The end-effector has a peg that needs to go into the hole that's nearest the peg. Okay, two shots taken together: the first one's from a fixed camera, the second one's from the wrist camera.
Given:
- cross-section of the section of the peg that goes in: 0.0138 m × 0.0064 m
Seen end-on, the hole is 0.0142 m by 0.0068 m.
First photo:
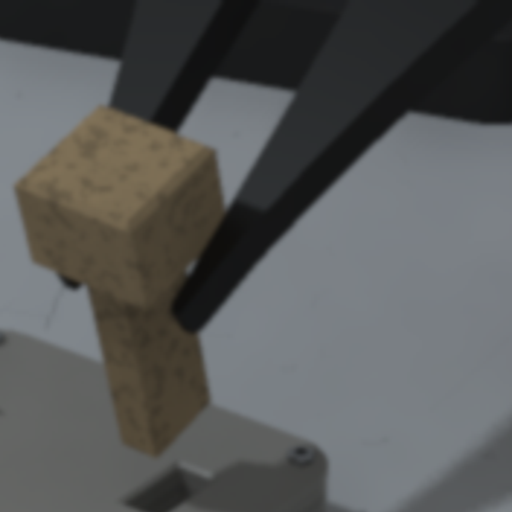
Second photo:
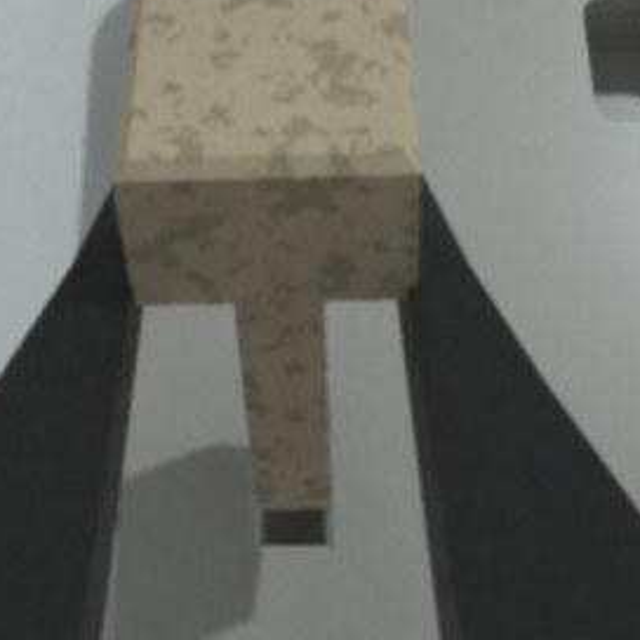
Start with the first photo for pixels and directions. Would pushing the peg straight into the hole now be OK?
Not yet. Swing the peg's tail end 8° right and 15° away from the camera, pivoting on its bottom. Then push it straight in.

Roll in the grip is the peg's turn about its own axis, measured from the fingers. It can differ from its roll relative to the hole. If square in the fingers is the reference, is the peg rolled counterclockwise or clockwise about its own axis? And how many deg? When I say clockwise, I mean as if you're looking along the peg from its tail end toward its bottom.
0°
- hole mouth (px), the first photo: (169, 489)
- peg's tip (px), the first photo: (167, 423)
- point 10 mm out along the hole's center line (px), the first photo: (168, 431)
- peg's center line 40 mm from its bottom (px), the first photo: (124, 211)
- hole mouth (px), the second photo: (290, 465)
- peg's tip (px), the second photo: (293, 437)
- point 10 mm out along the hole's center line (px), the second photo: (291, 439)
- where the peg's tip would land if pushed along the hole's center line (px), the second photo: (291, 466)
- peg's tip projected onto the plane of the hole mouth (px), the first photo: (168, 488)

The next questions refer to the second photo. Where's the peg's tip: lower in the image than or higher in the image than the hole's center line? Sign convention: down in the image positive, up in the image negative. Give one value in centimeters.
0.0

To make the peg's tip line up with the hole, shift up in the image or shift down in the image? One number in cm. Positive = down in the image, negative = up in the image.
0.0
